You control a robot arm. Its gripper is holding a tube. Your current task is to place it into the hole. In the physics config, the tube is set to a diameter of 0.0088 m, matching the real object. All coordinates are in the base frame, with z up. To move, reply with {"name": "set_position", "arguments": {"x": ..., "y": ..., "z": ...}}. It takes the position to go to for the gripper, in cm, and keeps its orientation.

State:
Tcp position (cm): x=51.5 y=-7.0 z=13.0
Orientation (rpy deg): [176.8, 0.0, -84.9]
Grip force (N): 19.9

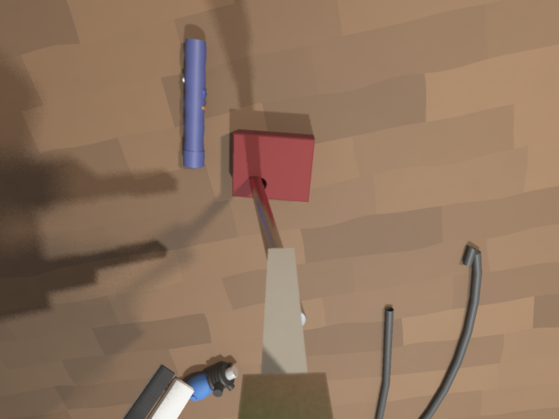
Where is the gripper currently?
x=51.5 y=-7.0 z=13.0
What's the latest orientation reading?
[176.8, 0.0, -84.9]
